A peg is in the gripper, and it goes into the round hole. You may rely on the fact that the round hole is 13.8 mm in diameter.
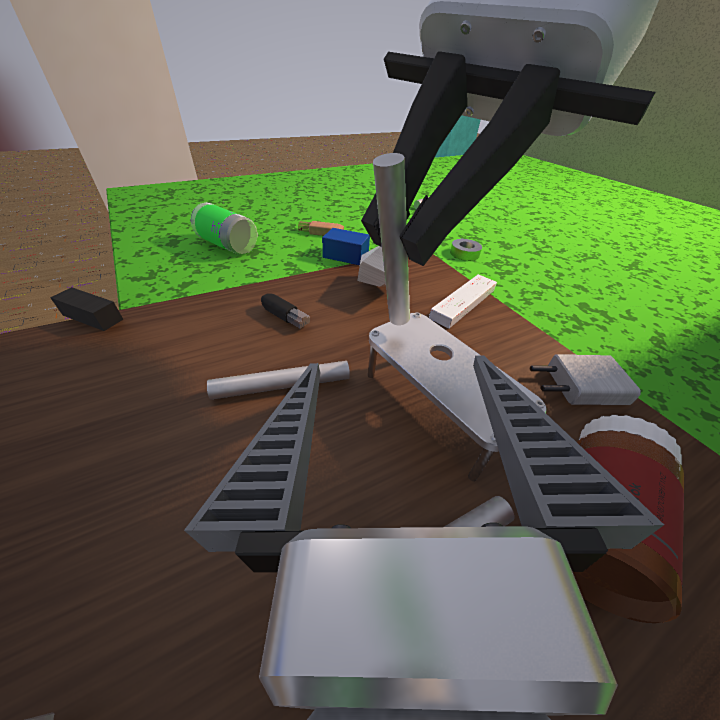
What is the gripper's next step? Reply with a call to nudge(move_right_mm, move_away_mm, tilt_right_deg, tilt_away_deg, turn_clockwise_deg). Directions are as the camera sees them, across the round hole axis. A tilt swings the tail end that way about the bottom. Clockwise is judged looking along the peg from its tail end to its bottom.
nudge(29.6, -11.3, 9, 11, 0)
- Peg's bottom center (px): [399, 317]
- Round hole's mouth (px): [441, 351]
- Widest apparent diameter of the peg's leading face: 21 px
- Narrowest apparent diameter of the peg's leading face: 14 px
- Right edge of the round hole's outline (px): [452, 354]
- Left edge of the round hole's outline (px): [430, 349]
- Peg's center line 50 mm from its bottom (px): [394, 247]
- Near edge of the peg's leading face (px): [397, 325]
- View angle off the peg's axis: 46 deg
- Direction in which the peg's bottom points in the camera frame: [0.14, 0.62, 0.77]
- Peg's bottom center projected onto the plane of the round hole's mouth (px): [397, 331]
